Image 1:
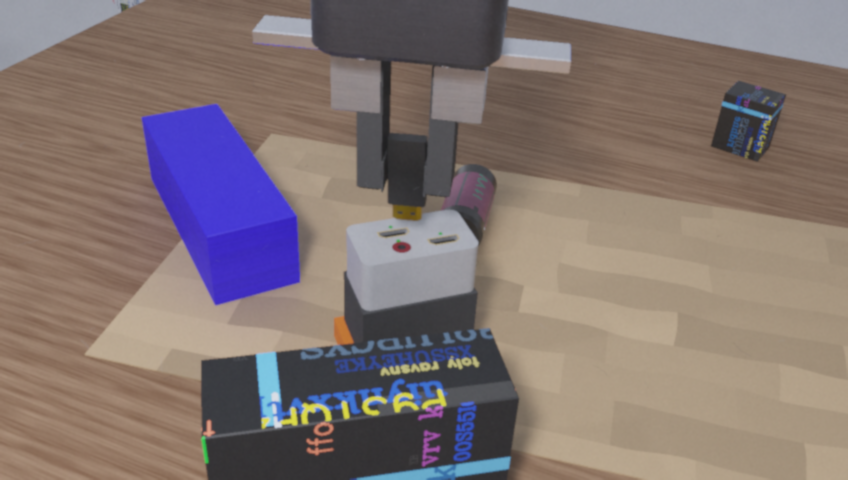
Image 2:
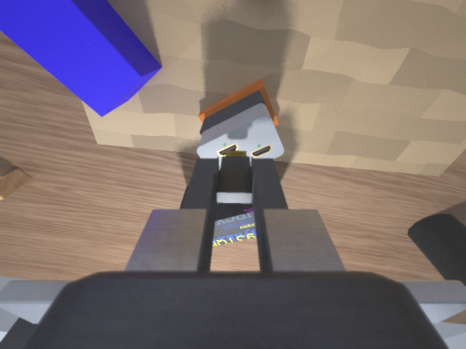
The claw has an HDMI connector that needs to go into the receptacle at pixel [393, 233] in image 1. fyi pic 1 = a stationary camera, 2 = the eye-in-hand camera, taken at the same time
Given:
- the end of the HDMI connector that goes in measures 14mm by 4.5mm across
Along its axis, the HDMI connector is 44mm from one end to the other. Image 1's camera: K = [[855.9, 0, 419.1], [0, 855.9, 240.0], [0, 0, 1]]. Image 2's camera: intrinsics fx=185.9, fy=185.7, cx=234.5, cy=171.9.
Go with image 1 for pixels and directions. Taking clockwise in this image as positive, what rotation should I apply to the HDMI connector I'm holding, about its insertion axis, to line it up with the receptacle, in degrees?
-27°
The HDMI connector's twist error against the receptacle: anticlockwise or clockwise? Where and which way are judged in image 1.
The twist error is clockwise.
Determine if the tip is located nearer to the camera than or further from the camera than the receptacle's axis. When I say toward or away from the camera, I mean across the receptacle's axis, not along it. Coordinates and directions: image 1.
Further
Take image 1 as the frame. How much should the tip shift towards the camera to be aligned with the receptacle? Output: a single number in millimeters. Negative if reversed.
1.7
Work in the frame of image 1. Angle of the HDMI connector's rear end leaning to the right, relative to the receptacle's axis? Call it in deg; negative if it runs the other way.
-2
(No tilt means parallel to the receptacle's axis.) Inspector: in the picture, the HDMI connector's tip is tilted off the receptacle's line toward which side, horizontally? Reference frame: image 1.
Right
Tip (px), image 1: [407, 218]
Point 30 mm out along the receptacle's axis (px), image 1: [395, 180]
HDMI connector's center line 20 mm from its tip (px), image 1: [407, 182]
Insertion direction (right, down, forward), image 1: [-0.04, 0.81, 0.58]
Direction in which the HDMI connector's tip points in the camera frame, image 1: [-0.01, 0.82, 0.58]
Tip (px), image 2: [236, 153]
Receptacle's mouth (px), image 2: [228, 150]
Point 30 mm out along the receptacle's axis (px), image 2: [226, 175]
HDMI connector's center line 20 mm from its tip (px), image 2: [235, 170]
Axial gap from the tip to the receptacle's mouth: 8.0 mm
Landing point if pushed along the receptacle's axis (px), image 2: [236, 147]
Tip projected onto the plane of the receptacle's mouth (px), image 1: [406, 231]
